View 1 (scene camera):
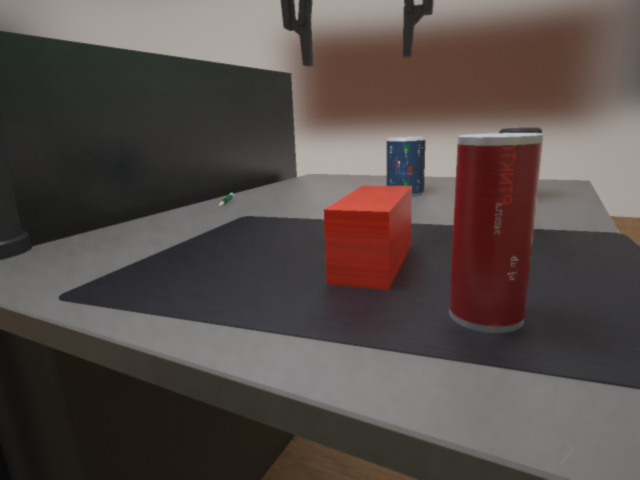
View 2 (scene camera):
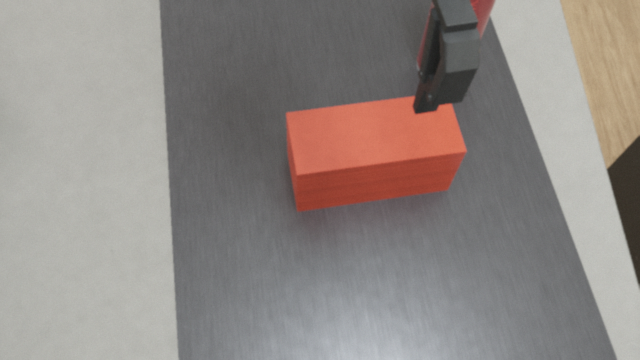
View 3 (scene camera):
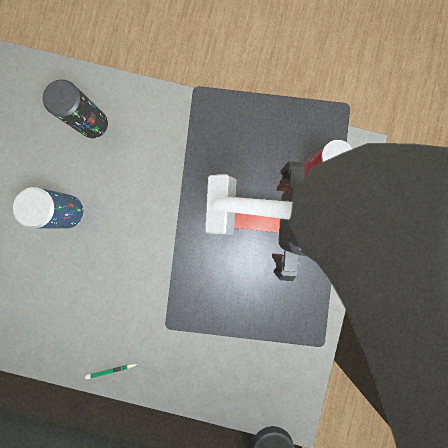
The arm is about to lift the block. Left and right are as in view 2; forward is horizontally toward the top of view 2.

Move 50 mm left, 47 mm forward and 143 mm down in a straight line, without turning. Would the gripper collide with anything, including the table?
Yes.
